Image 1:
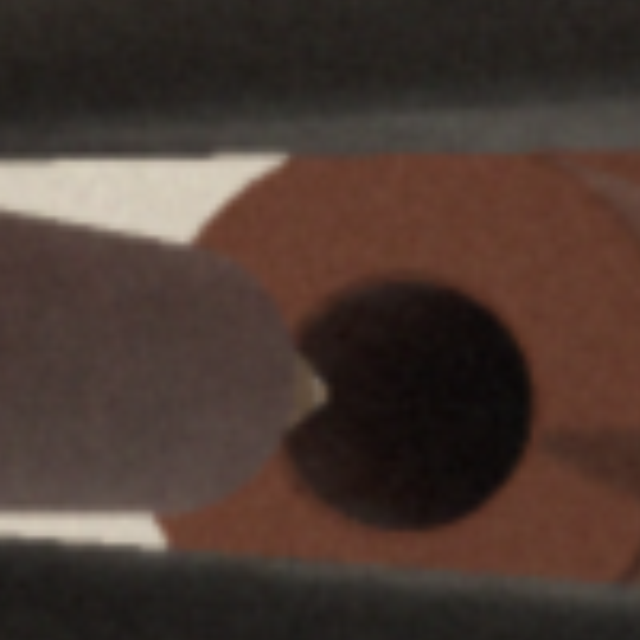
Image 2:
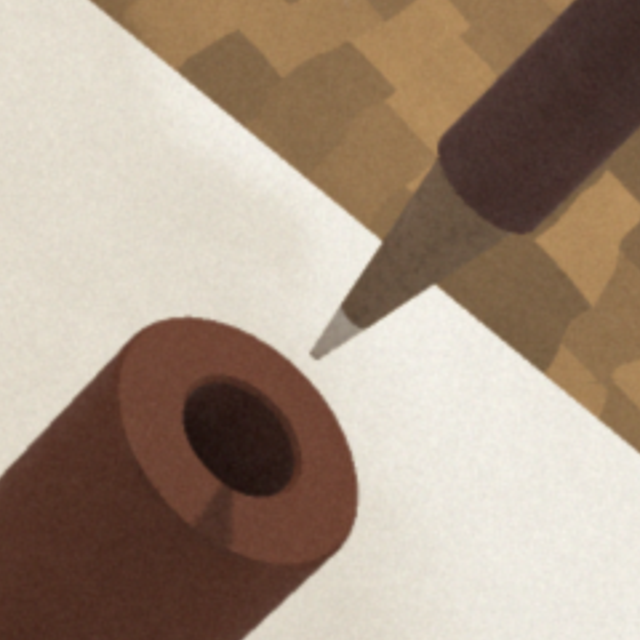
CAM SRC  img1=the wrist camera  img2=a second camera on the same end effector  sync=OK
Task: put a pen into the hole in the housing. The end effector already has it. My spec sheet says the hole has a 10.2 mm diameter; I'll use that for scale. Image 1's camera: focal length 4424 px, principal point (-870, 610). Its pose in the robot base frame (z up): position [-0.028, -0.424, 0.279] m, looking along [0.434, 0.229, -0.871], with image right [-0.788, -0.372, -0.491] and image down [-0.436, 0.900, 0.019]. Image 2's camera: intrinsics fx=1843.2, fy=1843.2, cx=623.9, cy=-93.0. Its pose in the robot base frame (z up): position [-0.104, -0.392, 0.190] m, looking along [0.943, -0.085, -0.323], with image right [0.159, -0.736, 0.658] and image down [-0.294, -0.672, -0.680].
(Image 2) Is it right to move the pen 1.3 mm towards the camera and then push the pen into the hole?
Yes. It's already straight, so go ahead.
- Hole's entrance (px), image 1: (403, 406)
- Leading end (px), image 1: (314, 392)
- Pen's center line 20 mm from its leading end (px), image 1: (166, 379)
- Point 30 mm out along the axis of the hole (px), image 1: (194, 388)
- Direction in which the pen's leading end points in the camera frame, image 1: [0.49, -0.02, 0.87]
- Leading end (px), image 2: (314, 355)
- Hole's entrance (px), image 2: (242, 435)
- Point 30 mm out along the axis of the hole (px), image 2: (492, 187)
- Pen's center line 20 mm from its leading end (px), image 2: (482, 187)
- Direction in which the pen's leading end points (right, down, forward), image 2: [-0.66, 0.68, 0.32]
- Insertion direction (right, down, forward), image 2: [-0.66, 0.68, 0.32]
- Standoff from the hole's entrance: 8.7 mm
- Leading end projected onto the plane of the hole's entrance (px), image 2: (246, 423)
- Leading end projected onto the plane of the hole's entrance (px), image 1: (369, 397)
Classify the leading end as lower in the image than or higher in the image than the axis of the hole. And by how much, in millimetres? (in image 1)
Higher, 0.4 mm
